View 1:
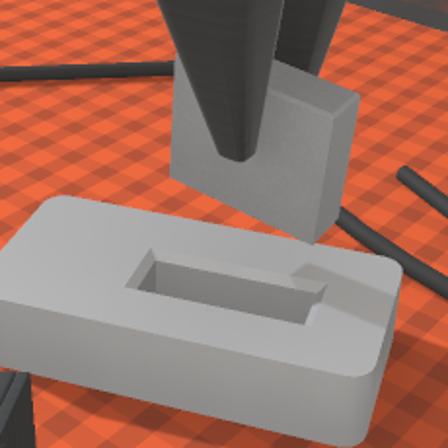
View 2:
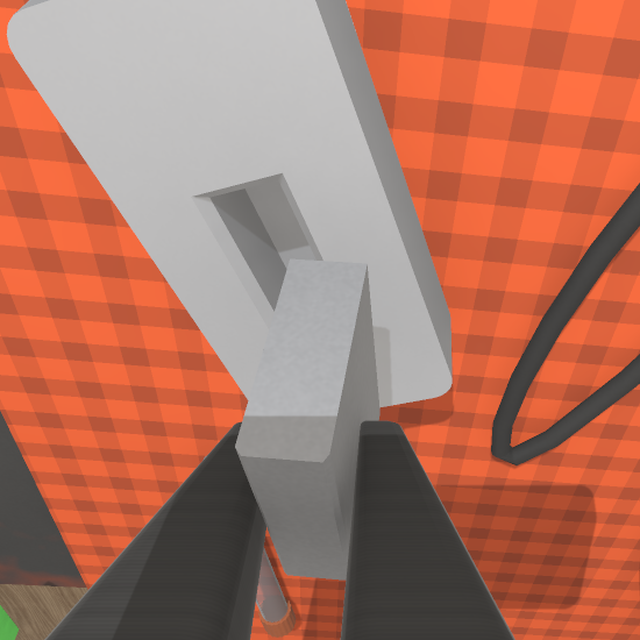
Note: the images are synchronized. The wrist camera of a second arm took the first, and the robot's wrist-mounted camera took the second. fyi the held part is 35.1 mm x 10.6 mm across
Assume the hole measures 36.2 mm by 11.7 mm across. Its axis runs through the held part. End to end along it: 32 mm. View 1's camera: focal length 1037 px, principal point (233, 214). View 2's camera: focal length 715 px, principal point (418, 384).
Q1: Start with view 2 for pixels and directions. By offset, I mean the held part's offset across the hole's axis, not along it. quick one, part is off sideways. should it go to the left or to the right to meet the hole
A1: to the left

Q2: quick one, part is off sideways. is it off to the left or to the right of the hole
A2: to the right

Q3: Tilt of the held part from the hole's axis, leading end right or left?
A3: right

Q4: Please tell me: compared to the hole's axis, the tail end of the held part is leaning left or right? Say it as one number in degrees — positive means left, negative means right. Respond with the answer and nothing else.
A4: +3

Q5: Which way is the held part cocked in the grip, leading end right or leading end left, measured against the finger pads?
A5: right

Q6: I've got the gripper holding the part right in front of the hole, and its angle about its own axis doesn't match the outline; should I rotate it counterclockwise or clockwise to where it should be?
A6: Rotate it 16° counterclockwise.

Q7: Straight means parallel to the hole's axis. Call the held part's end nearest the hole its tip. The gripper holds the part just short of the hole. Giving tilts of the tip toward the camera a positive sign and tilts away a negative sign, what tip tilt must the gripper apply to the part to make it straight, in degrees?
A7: -7°

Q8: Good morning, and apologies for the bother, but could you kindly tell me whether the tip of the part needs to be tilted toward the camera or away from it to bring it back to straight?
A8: Away

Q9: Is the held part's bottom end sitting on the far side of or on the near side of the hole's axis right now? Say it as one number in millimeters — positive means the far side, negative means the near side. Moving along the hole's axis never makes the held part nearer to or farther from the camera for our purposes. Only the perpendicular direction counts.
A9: -3.5
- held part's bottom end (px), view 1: (252, 200)
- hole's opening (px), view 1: (226, 285)
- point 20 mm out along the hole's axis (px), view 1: (229, 203)
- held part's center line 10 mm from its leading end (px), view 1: (256, 162)
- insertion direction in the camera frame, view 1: [-0.03, 0.84, 0.54]
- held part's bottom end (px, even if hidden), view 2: (341, 341)
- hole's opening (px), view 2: (288, 284)
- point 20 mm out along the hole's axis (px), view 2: (270, 367)
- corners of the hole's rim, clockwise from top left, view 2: (207, 203), (276, 186), (356, 351), (298, 363)
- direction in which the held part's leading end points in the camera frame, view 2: [0.09, -0.79, 0.60]
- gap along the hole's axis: 15.2 mm
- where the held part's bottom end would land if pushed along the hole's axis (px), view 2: (349, 280)
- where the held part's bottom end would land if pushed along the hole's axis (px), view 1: (249, 259)

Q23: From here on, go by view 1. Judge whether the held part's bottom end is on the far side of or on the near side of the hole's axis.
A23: far side

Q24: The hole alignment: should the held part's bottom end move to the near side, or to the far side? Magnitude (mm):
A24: 9.5 mm to the near side
